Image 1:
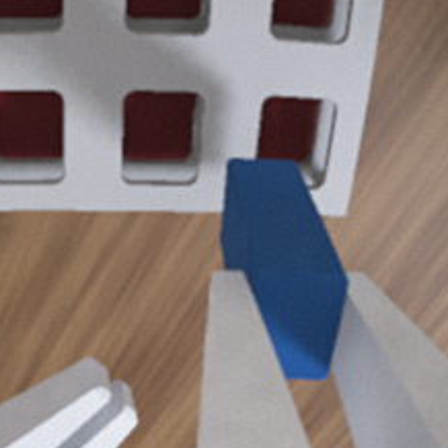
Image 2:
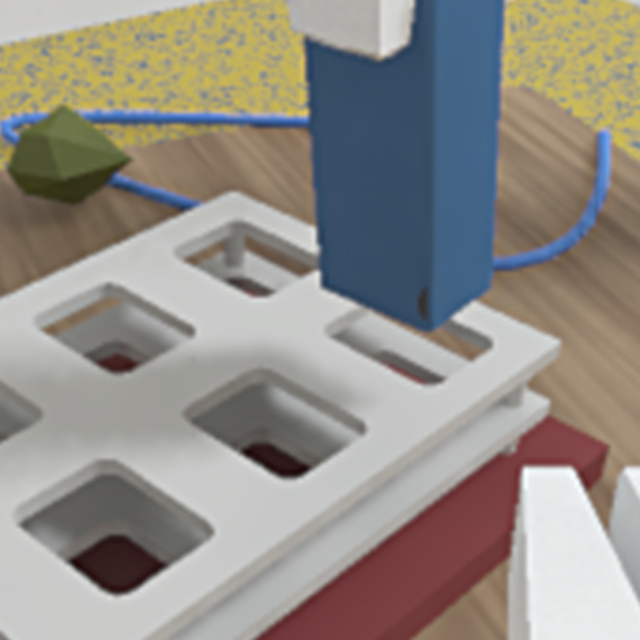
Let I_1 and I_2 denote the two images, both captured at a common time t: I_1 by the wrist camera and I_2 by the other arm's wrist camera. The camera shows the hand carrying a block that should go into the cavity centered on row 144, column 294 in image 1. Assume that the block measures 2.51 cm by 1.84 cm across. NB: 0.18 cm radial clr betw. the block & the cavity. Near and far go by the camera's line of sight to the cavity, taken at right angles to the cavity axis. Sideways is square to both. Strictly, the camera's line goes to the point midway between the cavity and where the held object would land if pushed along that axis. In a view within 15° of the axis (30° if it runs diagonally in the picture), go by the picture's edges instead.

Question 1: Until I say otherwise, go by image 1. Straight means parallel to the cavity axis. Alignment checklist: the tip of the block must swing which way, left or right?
left

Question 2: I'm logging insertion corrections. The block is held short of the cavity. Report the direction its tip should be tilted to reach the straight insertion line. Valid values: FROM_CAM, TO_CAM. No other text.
TO_CAM

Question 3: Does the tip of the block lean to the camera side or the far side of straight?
It leans to the far side, by 4°.

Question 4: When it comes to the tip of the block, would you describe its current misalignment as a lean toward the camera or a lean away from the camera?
Away

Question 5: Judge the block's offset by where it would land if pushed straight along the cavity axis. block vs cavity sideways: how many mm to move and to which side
16.0 mm, right

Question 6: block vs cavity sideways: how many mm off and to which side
16.0 mm, left

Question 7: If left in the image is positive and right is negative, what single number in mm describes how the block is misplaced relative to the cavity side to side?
+16.0 mm
